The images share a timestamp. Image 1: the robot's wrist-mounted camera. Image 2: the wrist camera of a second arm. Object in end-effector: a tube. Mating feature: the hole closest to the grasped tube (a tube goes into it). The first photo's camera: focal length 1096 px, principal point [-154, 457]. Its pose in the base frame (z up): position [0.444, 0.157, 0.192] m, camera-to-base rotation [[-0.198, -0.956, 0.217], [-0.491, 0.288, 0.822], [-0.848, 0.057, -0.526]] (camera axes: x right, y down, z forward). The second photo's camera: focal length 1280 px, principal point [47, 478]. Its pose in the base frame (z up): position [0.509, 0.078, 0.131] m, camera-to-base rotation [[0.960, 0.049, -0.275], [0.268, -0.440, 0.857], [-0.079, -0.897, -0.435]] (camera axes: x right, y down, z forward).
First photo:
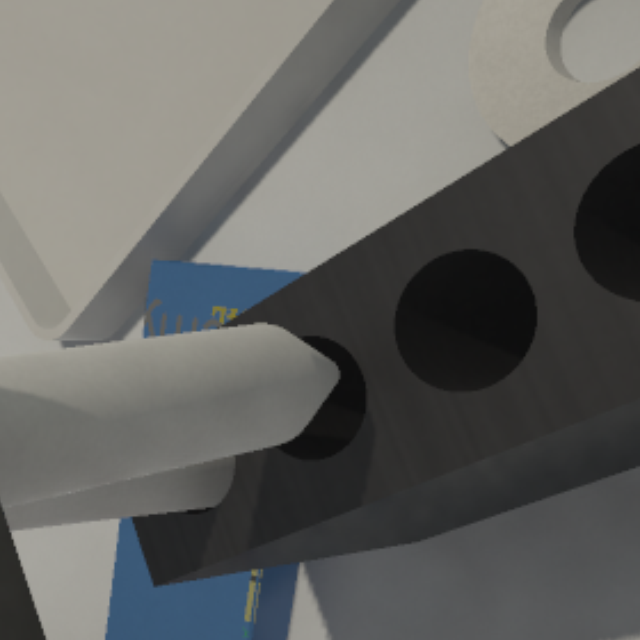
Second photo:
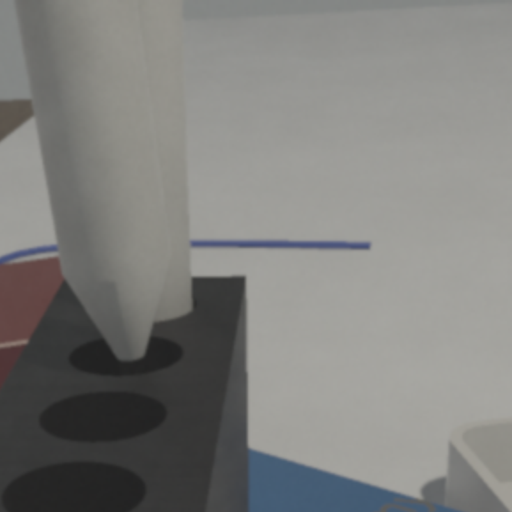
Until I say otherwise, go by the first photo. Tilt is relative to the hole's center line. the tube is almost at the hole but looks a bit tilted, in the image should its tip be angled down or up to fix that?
its tip should be angled down.

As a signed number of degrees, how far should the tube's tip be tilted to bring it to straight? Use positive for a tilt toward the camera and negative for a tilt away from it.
+2°

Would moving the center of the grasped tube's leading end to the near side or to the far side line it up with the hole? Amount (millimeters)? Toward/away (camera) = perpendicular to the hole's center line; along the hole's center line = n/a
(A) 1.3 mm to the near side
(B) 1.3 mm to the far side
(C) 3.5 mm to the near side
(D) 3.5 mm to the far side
D

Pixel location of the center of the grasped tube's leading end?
[325, 374]

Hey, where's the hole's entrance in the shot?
[308, 398]

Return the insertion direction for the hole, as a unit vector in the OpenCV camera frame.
[0.85, -0.06, 0.53]

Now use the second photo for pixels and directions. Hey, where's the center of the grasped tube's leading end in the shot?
[131, 355]

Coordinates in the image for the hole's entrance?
[125, 354]

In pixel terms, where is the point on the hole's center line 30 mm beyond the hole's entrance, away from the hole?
[113, 134]

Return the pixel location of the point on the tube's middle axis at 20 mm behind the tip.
[108, 210]

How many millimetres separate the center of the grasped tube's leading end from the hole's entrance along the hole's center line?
1.5 mm

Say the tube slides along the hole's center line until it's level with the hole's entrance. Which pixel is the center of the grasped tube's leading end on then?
[131, 366]

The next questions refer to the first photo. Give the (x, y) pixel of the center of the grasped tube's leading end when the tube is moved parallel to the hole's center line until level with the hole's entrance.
[333, 373]
